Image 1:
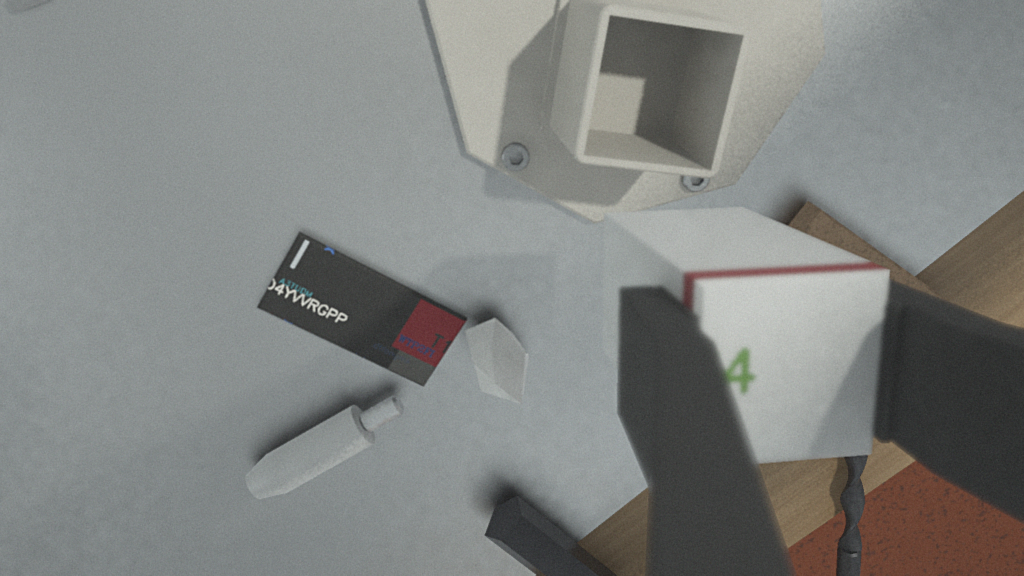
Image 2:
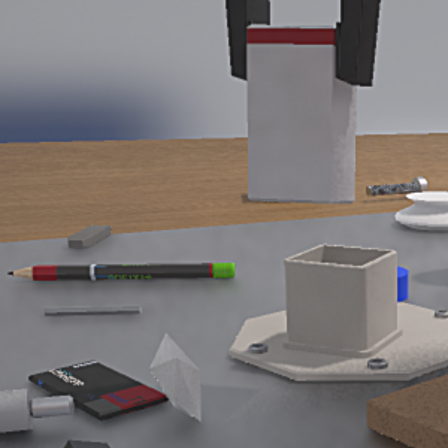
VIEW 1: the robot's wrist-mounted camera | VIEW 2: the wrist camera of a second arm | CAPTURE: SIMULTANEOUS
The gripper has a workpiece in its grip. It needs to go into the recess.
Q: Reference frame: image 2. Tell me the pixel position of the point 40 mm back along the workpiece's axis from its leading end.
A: (304, 67)
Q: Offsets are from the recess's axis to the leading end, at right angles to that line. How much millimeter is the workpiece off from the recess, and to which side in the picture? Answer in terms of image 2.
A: 12.0 mm to the left
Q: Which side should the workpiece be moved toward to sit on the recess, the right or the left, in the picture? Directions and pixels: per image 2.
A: right
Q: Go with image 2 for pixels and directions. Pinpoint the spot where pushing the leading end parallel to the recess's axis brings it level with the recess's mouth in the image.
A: (305, 272)
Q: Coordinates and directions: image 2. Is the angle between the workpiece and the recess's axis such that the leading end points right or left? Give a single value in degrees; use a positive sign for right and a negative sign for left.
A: -2
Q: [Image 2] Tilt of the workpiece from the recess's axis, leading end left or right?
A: left
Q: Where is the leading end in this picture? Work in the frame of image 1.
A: (670, 277)
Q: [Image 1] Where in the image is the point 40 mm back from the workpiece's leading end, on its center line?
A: (759, 348)
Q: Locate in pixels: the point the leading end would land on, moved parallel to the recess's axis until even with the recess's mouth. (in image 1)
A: (638, 237)
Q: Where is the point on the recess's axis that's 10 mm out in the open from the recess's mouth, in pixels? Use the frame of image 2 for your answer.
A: (341, 226)
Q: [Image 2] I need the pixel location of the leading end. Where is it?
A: (303, 202)
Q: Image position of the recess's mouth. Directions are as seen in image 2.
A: (341, 255)
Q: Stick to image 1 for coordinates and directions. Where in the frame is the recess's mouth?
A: (662, 96)
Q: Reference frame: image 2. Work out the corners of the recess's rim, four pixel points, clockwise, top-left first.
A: (288, 259), (324, 245), (392, 251), (361, 266)
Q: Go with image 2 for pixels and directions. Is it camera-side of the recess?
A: Yes.
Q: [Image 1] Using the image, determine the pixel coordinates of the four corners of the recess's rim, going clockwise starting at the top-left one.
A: (609, 14), (744, 34), (711, 170), (583, 155)
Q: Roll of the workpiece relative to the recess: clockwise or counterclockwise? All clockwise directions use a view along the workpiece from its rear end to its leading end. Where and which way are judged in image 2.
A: counterclockwise
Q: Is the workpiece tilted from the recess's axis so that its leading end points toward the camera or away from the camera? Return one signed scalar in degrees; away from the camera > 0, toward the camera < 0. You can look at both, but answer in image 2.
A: -8
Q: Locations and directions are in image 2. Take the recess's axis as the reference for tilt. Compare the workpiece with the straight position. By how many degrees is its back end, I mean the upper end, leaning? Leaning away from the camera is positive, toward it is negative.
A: +8°
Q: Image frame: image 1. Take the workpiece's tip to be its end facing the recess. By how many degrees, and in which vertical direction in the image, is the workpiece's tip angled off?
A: 8° down
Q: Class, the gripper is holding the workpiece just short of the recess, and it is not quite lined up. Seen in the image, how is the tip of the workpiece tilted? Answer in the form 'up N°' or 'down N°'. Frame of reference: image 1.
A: down 8°
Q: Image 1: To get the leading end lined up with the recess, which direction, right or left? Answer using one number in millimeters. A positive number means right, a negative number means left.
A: 3.2
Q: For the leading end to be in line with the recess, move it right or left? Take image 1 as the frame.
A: right
